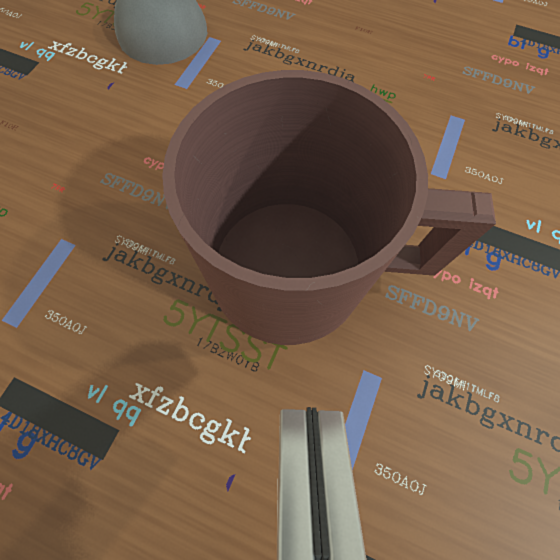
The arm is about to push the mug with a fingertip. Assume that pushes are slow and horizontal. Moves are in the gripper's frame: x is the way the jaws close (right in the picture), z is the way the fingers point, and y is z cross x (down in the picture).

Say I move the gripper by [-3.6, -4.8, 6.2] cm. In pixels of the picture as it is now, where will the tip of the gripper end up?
[211, 189]

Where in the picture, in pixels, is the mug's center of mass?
[303, 239]

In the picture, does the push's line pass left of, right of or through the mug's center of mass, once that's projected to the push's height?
Left of it

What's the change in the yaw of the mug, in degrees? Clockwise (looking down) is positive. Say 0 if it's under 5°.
46

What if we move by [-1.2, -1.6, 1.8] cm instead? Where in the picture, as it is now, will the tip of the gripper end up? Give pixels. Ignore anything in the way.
[270, 338]

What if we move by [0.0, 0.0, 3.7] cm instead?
[304, 337]

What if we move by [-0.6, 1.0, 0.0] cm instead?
[288, 442]

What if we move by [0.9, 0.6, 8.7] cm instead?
[318, 281]

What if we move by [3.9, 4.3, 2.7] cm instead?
[390, 435]

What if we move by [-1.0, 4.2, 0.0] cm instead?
[271, 498]
